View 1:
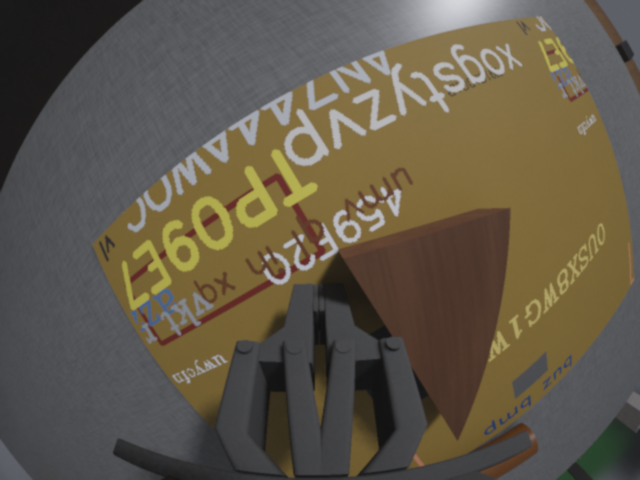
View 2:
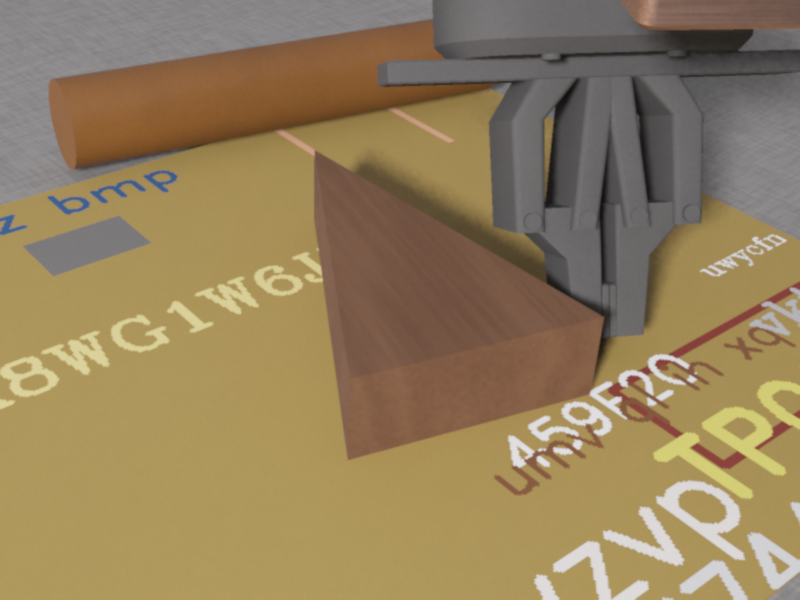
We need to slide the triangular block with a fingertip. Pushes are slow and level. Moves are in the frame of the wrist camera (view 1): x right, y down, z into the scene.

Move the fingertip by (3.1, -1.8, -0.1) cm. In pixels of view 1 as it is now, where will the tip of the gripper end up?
(393, 259)

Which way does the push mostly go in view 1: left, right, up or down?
right

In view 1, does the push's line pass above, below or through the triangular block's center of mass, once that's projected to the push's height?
Above it

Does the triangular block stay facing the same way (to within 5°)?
No.
